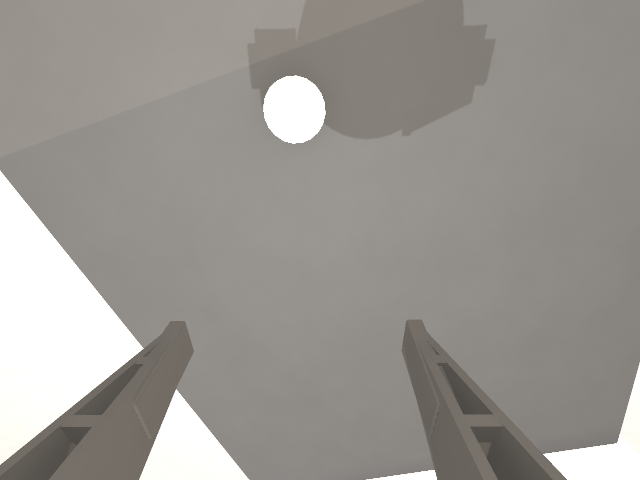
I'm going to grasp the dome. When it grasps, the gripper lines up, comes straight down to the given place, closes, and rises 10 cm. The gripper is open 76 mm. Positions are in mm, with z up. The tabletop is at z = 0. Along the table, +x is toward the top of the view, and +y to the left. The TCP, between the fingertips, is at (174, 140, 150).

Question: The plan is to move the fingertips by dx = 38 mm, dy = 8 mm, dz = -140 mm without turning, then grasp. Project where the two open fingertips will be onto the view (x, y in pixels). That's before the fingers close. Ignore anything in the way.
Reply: (247, 153) and (351, 152)

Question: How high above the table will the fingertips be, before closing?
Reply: 11 mm

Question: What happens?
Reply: The fingers miss it, and close on air.

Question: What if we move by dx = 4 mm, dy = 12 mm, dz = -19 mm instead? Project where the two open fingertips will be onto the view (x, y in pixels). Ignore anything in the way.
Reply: (178, 293) and (362, 292)

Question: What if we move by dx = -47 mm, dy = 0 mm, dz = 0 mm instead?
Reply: (212, 416) and (389, 416)

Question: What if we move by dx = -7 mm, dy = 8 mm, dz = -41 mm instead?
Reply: (210, 283) and (363, 282)

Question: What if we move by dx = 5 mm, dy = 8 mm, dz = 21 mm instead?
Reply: (128, 377) and (394, 376)

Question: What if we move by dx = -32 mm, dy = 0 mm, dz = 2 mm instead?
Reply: (204, 399) and (394, 399)

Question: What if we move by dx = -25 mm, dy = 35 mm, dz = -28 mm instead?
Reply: (152, 330) and (308, 330)

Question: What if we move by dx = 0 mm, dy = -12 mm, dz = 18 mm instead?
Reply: (206, 382) and (460, 381)

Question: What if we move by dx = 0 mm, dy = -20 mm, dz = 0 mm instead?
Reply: (245, 336) and (458, 335)
